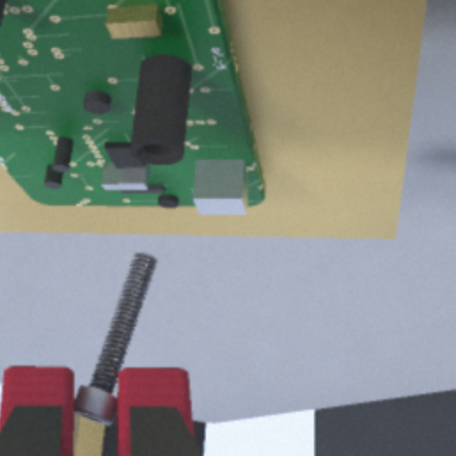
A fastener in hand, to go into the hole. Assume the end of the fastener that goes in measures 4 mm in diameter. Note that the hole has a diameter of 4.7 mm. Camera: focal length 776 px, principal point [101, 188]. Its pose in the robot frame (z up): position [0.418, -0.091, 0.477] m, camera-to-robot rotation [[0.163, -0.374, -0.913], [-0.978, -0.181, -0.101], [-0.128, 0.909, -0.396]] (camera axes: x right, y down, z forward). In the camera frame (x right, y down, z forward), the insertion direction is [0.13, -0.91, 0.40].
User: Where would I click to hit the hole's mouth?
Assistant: [156, 153]
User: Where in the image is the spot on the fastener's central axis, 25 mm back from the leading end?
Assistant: [92, 414]
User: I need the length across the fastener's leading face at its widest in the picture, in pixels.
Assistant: 25 px
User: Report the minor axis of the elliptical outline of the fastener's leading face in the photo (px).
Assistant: 8 px
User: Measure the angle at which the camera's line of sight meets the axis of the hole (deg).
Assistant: 63.6 degrees
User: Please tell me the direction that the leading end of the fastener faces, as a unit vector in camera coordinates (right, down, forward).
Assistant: [0.33, -0.86, 0.38]
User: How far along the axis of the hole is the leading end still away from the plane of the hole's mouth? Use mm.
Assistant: 18 mm
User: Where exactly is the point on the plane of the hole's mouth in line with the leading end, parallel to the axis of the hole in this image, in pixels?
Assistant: [157, 152]
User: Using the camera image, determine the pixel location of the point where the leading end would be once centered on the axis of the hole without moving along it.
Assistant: [145, 257]
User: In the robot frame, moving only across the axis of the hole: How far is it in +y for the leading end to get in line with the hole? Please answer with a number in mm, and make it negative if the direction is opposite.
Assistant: 0
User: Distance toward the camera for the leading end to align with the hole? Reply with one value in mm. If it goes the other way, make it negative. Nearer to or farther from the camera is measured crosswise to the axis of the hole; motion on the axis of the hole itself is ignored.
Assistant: 0
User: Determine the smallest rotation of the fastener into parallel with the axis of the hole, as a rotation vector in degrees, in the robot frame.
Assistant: [12, 2, 0]
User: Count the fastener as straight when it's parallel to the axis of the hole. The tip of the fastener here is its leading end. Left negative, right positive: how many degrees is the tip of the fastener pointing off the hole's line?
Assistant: 11.8°
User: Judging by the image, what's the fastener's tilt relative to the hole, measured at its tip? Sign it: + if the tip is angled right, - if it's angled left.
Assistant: 11.8°
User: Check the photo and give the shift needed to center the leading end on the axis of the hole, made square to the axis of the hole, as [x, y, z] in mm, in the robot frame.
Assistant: [-0.3, 0.1, 0.0]
